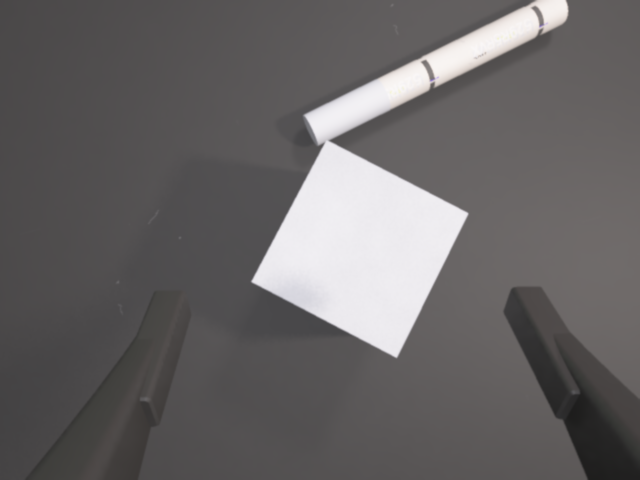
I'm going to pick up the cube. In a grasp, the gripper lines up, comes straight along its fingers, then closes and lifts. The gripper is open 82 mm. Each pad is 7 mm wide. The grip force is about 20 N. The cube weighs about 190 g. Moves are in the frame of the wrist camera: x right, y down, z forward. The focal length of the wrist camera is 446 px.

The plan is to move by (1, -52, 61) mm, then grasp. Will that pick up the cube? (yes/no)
no

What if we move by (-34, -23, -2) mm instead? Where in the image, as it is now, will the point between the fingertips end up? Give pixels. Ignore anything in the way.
(217, 213)

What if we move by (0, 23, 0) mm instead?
(349, 389)

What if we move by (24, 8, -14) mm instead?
(456, 346)

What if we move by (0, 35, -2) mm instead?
(350, 442)
